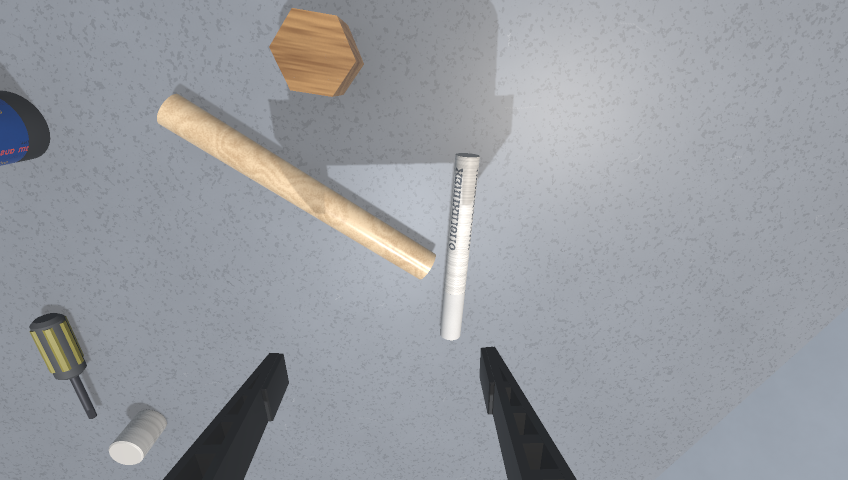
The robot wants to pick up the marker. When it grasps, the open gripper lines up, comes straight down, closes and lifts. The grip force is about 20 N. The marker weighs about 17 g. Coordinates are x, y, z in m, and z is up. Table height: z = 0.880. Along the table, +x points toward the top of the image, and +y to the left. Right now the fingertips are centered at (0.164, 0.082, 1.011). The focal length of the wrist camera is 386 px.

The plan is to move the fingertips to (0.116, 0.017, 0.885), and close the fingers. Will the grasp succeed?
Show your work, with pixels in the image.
Open fingertips: (430, 305) and (534, 302)
Their height above the table: 0.005 m
Way in: clear.
The fingers overlap it by 0.011 m from their tips.
Width at the pads: 0.016 m
Once gripped, the pads press on it head-on.
Weight: about 17 g
Center of mass: (458, 253), 0.044 m horizontally from the middle of where it's gripped
The pads can hold that.
Answer: Yes
